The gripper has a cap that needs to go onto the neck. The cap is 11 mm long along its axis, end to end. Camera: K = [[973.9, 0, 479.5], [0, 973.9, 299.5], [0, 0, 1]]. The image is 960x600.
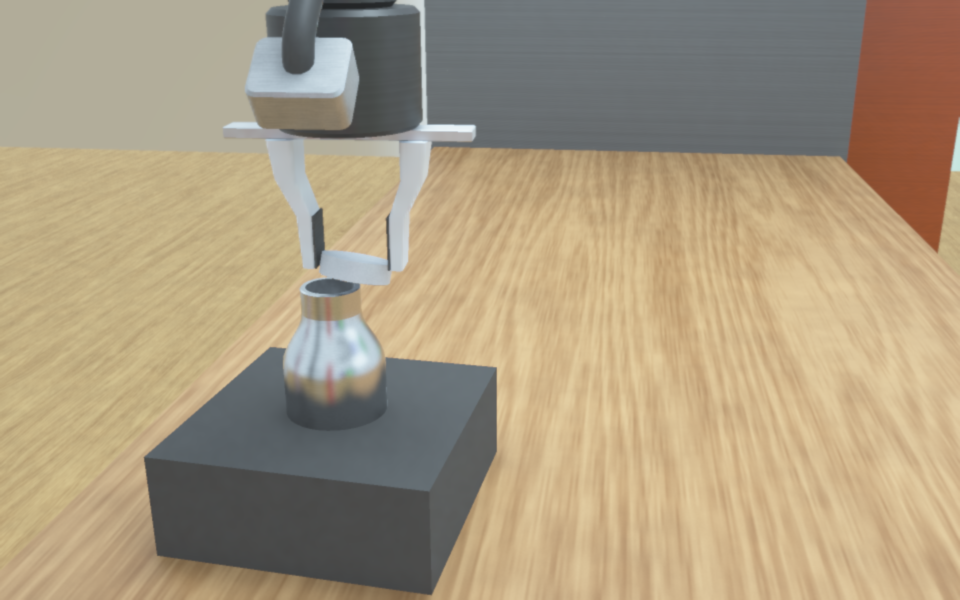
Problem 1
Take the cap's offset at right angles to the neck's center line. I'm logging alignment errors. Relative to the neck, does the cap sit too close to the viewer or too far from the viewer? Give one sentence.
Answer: It sits too close to the viewer.
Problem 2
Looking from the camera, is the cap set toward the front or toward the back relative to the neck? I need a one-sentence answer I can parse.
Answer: It is set toward the front.
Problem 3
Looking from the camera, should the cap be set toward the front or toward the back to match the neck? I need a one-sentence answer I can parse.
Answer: It should be set toward the back.
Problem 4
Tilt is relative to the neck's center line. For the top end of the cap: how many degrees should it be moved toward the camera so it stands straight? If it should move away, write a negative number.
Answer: +10°
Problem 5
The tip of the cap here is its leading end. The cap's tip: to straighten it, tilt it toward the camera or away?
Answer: Away, by 10°.
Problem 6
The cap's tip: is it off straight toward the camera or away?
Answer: Toward, by 10°.
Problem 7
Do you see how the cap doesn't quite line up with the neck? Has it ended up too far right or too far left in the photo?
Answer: It's ended up too far right.
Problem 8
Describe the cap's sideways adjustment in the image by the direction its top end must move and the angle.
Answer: Left, 12°
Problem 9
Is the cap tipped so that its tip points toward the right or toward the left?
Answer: Its tip points toward the left.
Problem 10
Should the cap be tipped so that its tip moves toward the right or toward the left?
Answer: Its tip should move toward the right.
